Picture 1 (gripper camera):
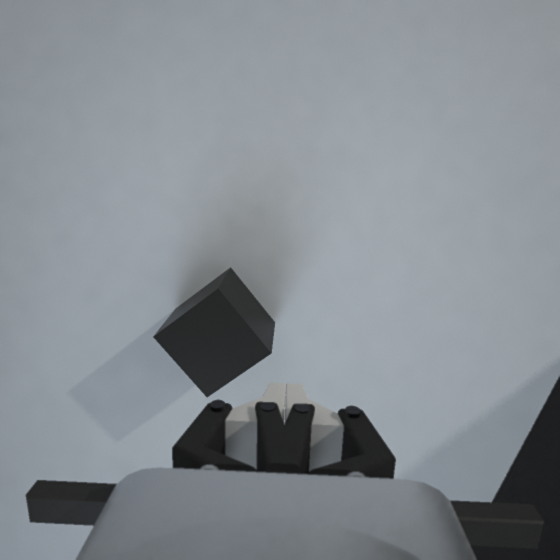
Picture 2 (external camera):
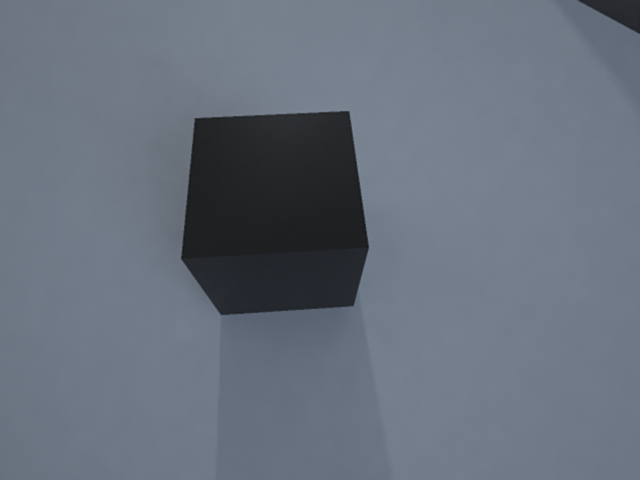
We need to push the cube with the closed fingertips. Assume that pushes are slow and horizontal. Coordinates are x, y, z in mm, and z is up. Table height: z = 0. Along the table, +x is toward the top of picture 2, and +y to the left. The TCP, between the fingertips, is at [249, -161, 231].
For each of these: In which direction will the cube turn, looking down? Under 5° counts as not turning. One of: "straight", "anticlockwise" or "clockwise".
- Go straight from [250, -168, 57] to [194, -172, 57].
straight
